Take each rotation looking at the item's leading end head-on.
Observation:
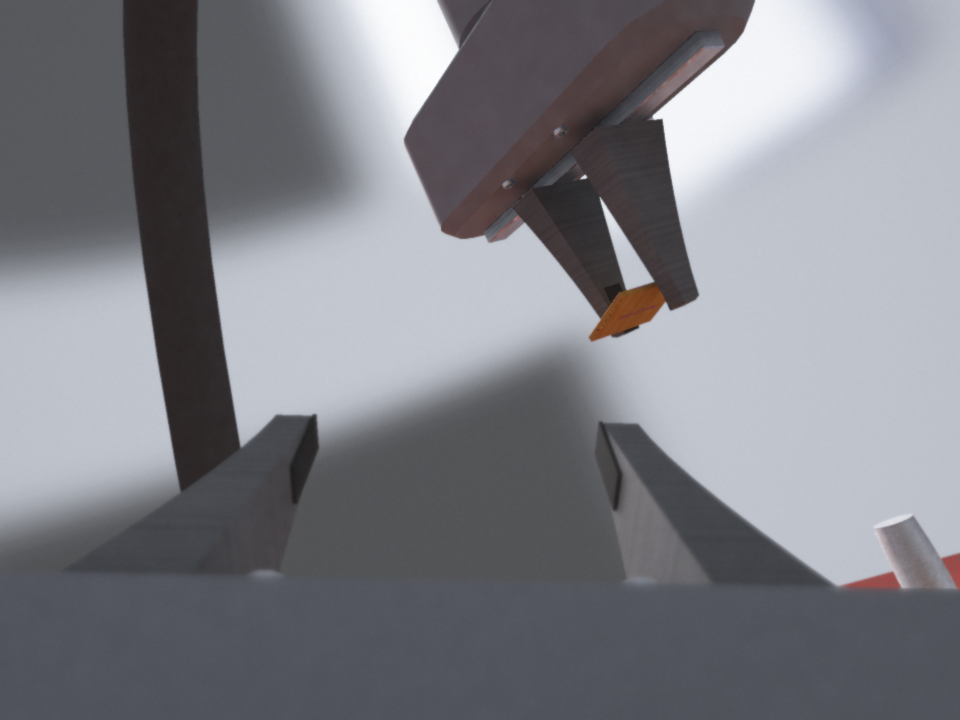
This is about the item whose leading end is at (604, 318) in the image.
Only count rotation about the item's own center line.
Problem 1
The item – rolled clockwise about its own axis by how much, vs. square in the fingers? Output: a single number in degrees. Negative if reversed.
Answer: -20
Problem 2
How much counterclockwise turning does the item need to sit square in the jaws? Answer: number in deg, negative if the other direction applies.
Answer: -20
